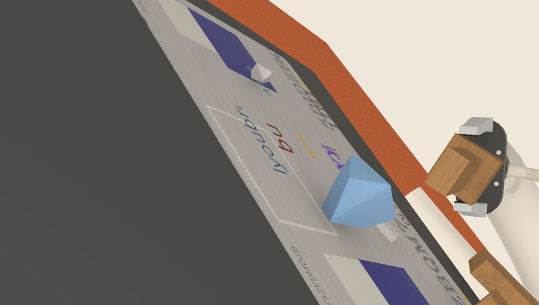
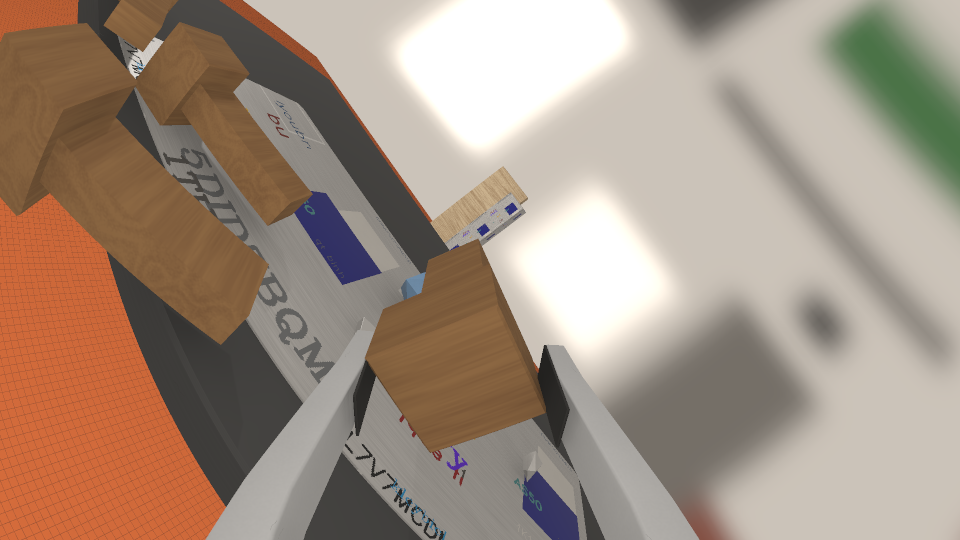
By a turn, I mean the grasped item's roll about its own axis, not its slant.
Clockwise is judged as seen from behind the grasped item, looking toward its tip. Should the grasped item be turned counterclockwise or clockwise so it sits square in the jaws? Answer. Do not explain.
clockwise
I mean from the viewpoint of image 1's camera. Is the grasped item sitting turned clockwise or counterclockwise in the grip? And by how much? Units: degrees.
clockwise, 29.7°
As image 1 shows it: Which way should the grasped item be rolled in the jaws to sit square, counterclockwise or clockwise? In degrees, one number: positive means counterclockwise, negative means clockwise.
29.7
